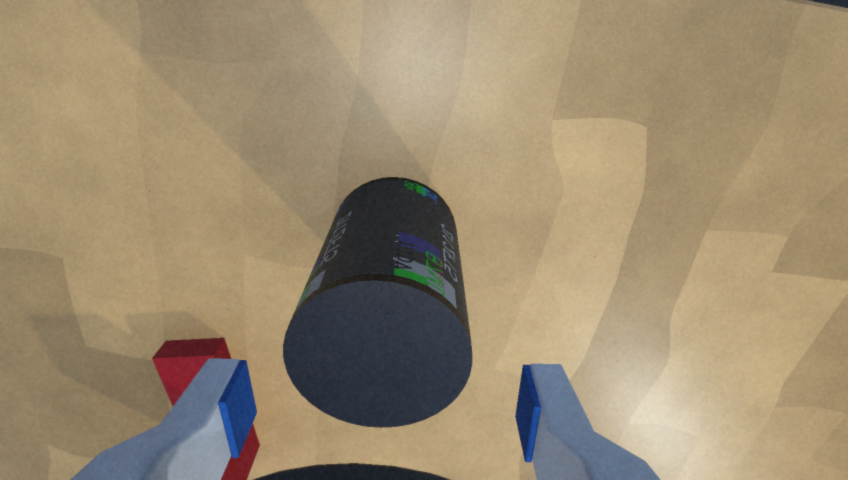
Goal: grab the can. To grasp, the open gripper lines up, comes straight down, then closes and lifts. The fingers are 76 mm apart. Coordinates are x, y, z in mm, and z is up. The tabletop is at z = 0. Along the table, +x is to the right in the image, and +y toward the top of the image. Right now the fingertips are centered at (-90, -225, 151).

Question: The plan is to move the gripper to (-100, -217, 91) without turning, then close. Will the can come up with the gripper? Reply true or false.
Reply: false

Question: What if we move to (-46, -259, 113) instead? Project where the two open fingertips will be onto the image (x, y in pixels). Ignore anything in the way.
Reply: (413, 379) and (606, 382)

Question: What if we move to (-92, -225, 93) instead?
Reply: (295, 279) and (487, 282)

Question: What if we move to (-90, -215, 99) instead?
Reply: (294, 265) and (496, 268)

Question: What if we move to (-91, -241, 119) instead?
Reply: (288, 354) and (496, 357)
